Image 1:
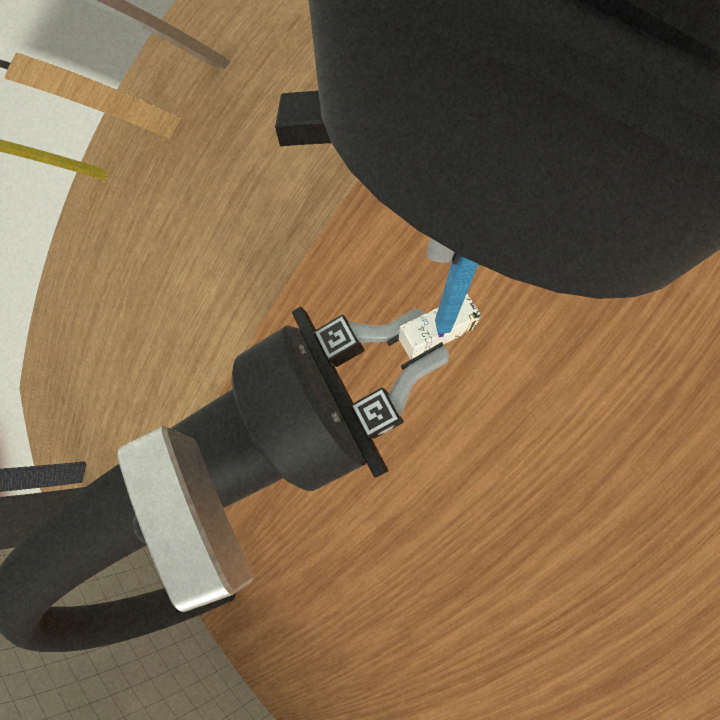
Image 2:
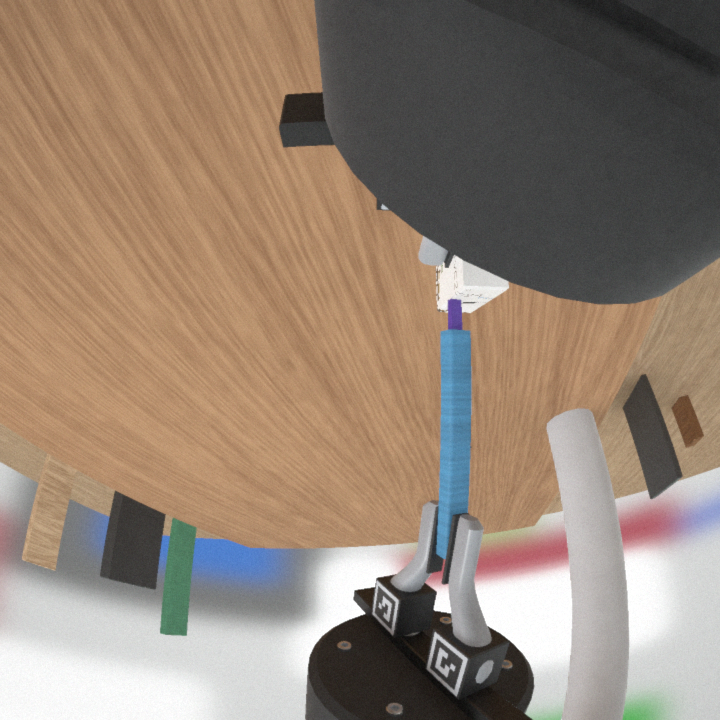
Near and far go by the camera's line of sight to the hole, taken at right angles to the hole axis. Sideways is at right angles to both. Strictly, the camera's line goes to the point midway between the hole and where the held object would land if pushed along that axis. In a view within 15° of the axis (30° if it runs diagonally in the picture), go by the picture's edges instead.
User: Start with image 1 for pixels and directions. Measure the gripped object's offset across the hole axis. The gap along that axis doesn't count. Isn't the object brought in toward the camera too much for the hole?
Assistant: Yes
